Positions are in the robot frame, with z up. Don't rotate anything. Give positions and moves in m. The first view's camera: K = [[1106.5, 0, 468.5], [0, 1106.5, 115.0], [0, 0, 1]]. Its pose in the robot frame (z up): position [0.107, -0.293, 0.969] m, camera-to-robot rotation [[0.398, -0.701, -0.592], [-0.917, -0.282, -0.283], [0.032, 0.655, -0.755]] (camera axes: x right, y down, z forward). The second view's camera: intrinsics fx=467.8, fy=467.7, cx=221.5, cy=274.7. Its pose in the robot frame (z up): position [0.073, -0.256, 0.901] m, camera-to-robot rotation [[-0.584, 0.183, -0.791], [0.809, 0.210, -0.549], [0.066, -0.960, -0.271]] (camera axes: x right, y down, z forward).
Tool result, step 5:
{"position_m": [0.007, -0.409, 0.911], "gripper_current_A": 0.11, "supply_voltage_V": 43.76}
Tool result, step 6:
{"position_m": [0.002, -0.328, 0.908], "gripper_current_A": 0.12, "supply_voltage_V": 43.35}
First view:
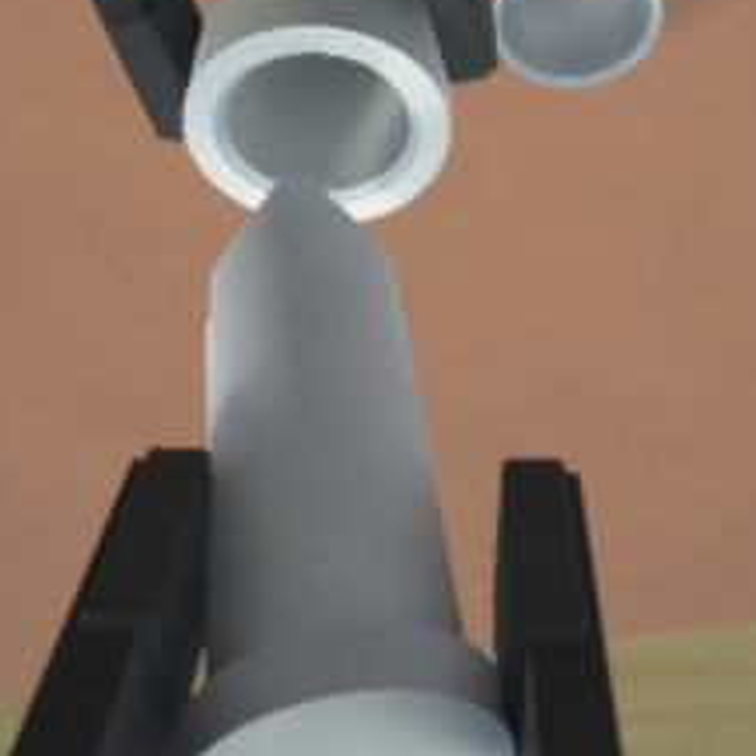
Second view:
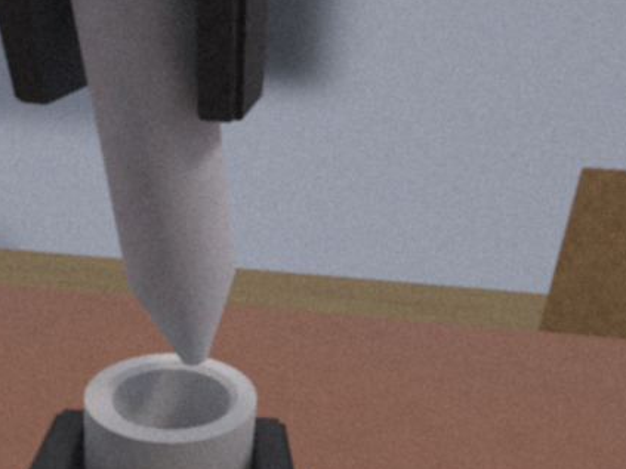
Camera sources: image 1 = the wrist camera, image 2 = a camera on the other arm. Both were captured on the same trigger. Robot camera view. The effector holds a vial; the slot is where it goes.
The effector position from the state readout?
[0.002, -0.328, 0.908]
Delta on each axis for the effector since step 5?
[-0.005, 0.081, -0.003]
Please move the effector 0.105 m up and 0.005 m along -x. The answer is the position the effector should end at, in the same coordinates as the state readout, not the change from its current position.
[-0.003, -0.328, 1.013]
